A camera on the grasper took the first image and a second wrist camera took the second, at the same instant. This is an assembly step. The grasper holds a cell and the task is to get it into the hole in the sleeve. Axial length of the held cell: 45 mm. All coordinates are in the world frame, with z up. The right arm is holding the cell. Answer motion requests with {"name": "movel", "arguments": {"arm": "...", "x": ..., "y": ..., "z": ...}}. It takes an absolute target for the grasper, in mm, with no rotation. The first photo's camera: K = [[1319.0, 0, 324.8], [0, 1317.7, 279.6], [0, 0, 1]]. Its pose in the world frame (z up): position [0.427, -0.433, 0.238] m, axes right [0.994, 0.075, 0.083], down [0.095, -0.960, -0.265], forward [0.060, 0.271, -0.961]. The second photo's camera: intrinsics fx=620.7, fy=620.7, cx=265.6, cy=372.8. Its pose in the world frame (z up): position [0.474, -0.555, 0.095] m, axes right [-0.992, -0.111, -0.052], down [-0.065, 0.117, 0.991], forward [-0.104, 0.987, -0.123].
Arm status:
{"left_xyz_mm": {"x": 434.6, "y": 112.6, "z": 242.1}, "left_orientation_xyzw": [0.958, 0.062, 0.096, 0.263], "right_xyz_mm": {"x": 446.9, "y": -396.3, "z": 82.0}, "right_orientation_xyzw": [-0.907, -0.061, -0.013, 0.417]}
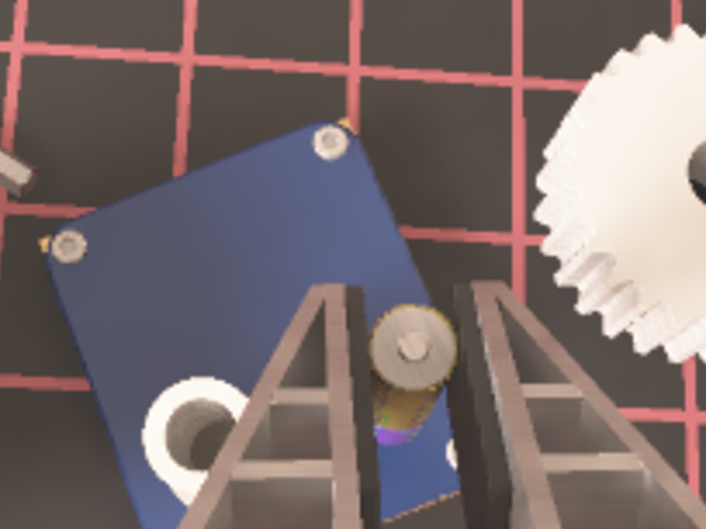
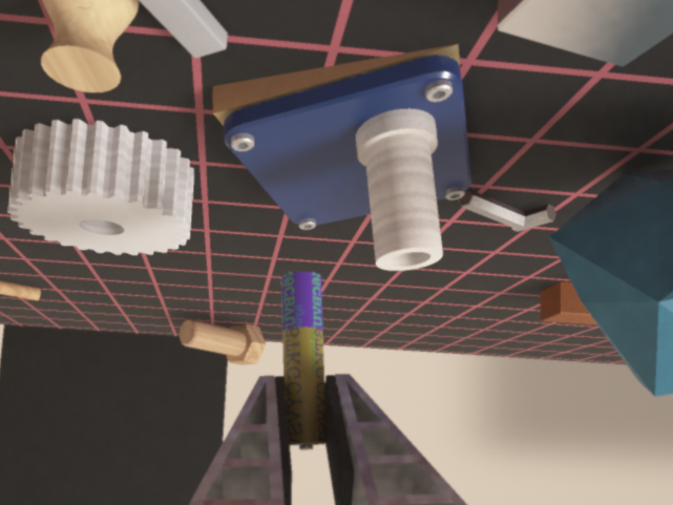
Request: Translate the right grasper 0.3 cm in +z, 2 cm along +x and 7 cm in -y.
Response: {"name": "movel", "arguments": {"arm": "right", "x": 466.9, "y": -466.3, "z": 85.0}}

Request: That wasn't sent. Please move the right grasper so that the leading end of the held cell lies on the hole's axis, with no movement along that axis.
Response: {"name": "movel", "arguments": {"arm": "right", "x": 419.5, "y": -401.9, "z": 78.6}}
